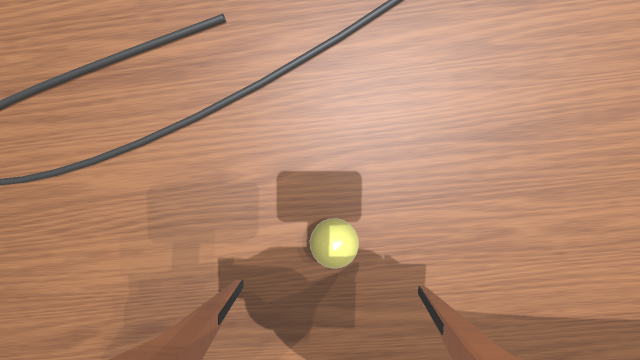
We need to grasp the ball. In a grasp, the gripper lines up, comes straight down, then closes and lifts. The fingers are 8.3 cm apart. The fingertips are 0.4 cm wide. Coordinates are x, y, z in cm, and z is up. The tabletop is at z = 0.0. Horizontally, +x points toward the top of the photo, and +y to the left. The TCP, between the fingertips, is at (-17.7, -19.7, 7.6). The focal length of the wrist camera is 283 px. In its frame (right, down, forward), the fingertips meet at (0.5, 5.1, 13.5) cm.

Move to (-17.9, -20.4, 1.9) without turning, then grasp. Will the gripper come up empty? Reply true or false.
false

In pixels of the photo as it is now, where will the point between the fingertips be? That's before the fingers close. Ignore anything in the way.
(340, 248)

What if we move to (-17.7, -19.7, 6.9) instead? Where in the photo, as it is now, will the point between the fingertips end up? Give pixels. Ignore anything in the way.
(329, 280)

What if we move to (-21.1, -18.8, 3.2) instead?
(316, 303)
